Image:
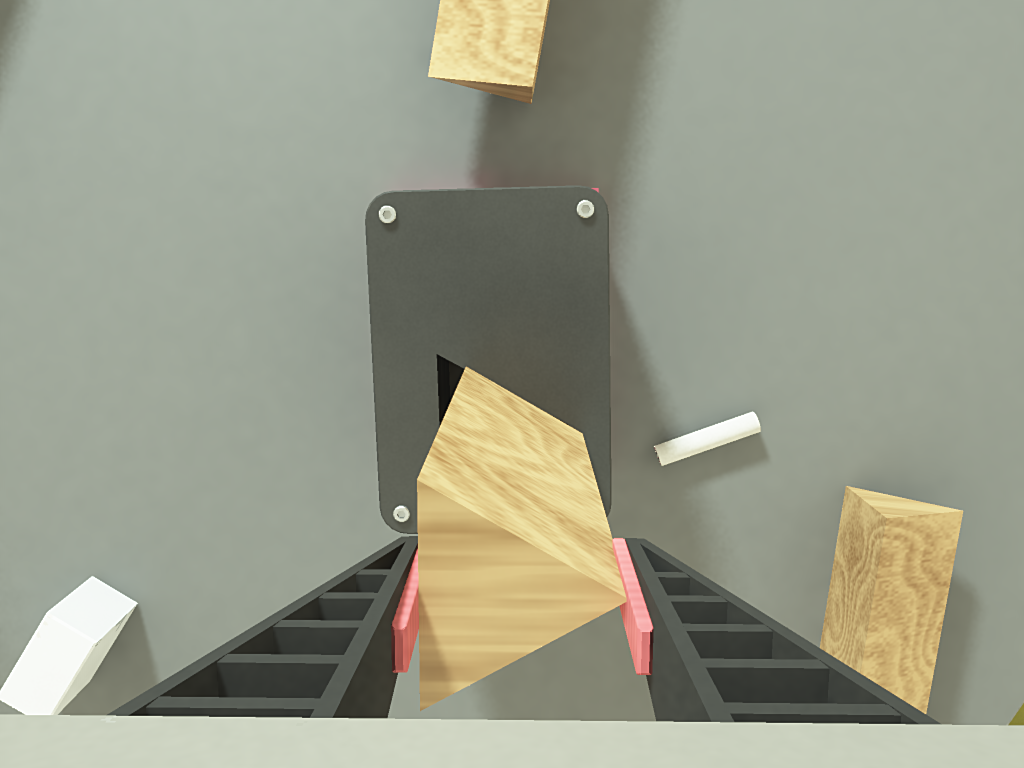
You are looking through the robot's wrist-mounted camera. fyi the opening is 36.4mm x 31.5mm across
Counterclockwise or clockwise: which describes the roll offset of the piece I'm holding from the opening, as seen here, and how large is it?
Clockwise, 2°.
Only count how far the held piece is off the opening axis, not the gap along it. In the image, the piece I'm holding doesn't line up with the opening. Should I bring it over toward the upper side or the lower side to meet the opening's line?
upper
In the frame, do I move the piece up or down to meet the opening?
up
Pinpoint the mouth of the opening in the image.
[482, 427]
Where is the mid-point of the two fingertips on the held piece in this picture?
[522, 556]
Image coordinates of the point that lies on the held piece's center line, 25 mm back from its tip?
[502, 457]
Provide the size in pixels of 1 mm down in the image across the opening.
4.1
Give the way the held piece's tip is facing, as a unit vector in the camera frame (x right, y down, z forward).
[0.01, -0.16, 0.99]
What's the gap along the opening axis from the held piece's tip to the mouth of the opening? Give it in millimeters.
Unclear from nearly end-on: probably 0 to 19 mm. A look from the side would help.
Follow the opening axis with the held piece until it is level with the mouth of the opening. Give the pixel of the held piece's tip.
[505, 432]
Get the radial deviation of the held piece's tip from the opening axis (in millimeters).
6
